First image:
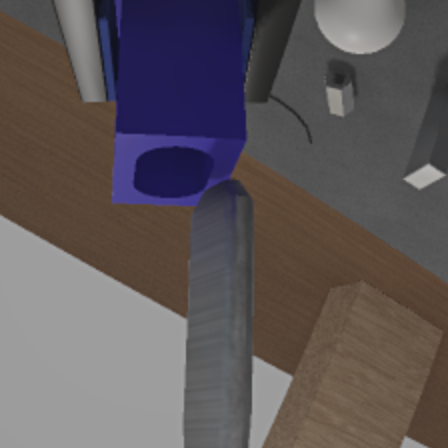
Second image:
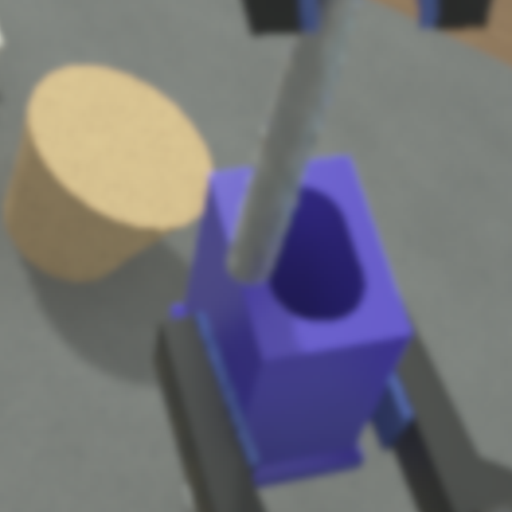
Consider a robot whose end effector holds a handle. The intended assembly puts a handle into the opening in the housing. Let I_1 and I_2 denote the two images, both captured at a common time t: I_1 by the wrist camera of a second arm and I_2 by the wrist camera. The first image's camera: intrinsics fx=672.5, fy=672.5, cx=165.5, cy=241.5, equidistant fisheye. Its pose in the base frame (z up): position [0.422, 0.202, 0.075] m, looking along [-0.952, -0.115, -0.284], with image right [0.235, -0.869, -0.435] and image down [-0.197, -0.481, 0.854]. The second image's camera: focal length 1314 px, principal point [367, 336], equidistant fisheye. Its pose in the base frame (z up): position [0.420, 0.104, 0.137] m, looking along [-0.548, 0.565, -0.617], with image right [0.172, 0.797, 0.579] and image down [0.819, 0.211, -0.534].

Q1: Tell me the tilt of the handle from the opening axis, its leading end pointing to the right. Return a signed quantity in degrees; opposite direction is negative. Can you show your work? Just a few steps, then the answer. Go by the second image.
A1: Leading end at [249, 254]
30 mm back along its center line: [297, 107]
If it were straight, that would be at [287, 108]
The difference has a component of 9.6 px to the right
At about 9.15 px/mm, that's 9.6 / 9.15 = 1.0 mm
Its rear end leans asin(1.0 / 30) = 2° that way, so its leading end points to the left
Answer: -2

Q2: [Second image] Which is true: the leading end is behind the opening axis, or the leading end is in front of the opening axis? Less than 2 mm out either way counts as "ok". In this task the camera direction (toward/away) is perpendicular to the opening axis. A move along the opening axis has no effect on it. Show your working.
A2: The second image: leading end at [249, 254], opening at [308, 251]
The first image: leading end at [222, 187], opening at [172, 174]
Let g be the gap along the axis, d the offset away from the second image's camera, and s the offset to the right in the second image
s ≈ -7.2 mm
In the second image it looks -2.7 mm out along the axis: 0.56 g + 0.83 d + 0.03 s = -2.7
In the first image it looks 2.2 mm out along the axis: 0.91 g + 0.34 d - 0.23 s = 2.2
Solving: g = 2.3 mm, d = -4.5 mm
Answer: In front

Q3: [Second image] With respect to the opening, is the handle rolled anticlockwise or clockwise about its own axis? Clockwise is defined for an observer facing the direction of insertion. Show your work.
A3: Across its leading end, its midline runs from [237, 251] to [262, 258]
Matched to the opening, that would run from [237, 256] to [262, 253]
So it's rolled about 26° clockwise
Answer: Clockwise

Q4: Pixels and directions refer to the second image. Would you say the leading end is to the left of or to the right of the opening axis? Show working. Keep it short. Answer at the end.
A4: Leading end at [249, 254], opening at [308, 251]
Gap along the axis ≈ 2.3 mm
Pushed straight in, it lands at [247, 264]
Its miss has a component of 55.2 px to the left
Scale that way ≈ 7.68 px/mm
Offset = 55.2 / 7.68 = 7.2 mm
Answer: Left

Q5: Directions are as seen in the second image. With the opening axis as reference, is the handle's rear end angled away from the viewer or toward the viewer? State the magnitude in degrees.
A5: 1° away
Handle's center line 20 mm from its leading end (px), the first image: [219, 302]
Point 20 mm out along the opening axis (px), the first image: [172, 288]
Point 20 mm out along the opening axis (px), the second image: [337, 161]
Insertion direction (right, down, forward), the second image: [-0.21, 0.48, 0.85]
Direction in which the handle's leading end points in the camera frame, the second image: [-0.25, 0.49, 0.84]
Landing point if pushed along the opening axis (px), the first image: [221, 175]

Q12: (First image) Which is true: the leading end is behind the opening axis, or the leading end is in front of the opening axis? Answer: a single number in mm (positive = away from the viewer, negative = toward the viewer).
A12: 0.7

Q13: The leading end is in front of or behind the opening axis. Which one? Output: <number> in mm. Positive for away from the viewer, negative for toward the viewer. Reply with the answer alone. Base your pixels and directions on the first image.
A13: 0.7
